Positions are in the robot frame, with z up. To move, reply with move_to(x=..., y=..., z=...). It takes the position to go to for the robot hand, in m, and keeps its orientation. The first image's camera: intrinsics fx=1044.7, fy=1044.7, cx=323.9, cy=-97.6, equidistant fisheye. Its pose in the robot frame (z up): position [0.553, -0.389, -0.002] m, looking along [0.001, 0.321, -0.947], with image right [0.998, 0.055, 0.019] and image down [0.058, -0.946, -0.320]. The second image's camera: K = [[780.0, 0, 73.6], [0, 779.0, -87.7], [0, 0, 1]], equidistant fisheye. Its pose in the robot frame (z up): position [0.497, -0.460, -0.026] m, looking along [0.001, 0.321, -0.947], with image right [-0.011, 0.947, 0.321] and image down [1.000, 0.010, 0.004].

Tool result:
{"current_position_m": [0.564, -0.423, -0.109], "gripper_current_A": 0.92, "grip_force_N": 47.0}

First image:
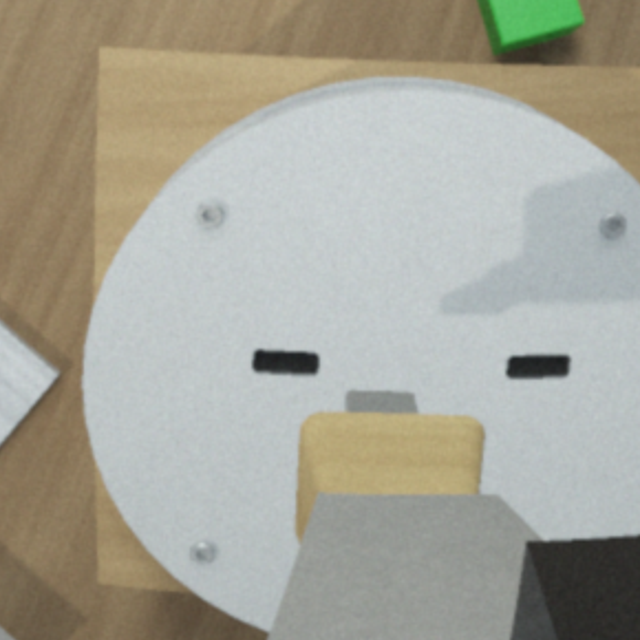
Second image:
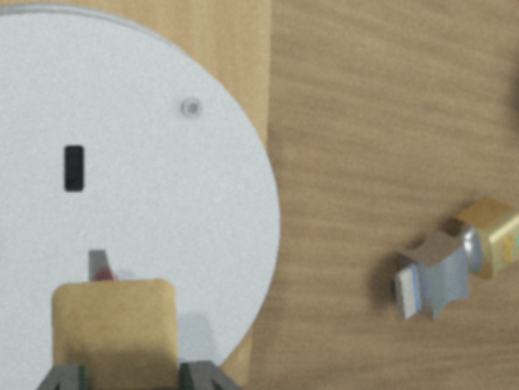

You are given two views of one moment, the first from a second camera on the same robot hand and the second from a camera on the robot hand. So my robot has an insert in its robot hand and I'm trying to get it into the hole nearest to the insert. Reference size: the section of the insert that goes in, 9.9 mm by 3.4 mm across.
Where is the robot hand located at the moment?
[0.564, -0.423, -0.109]
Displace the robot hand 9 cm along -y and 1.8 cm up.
move_to(x=0.564, y=-0.513, z=-0.091)
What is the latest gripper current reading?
0.92 A
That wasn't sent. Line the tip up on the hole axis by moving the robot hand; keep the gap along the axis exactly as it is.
move_to(x=0.550, y=-0.426, z=-0.110)
